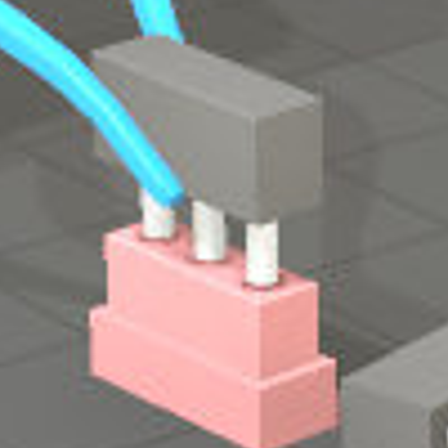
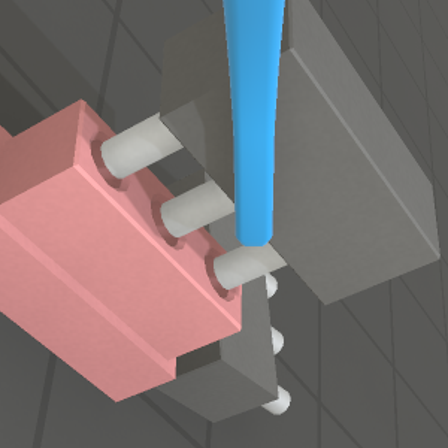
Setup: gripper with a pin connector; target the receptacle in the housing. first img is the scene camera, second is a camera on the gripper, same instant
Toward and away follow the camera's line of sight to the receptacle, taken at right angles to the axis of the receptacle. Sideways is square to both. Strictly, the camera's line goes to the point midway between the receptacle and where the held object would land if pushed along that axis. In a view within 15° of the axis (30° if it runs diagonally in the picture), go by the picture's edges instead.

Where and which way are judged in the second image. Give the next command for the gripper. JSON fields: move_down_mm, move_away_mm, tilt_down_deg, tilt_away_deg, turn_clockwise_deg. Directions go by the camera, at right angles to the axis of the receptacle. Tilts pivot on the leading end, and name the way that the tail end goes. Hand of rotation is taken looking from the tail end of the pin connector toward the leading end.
{"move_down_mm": 0.0, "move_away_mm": 0.0, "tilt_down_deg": 0, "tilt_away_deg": 0, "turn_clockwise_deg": 0}
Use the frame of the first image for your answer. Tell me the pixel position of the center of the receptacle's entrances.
[210, 257]
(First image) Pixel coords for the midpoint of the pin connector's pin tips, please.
[210, 255]
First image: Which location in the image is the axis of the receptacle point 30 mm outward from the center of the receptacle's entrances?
[205, 69]
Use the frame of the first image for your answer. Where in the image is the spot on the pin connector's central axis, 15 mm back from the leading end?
[207, 162]
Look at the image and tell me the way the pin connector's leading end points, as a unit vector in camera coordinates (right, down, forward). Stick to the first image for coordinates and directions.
[-0.05, 0.87, 0.50]
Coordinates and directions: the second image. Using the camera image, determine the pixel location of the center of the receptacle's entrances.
[168, 221]
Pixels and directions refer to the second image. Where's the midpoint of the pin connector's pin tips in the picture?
[171, 220]
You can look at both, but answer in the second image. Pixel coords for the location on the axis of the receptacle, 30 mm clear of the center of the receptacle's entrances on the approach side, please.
[375, 123]
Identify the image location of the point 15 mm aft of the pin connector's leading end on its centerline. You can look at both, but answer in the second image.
[270, 173]
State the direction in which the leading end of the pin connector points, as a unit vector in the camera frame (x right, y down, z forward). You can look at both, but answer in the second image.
[-0.84, 0.28, 0.46]
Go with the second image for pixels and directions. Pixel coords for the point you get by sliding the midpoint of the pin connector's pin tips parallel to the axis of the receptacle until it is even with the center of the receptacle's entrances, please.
[168, 221]
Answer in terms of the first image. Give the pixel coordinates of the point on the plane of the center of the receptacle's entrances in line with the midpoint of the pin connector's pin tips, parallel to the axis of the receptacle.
[210, 257]
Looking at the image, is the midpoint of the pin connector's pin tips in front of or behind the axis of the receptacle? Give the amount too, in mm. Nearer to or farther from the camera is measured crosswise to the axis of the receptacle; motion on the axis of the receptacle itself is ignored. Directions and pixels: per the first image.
0.0 mm
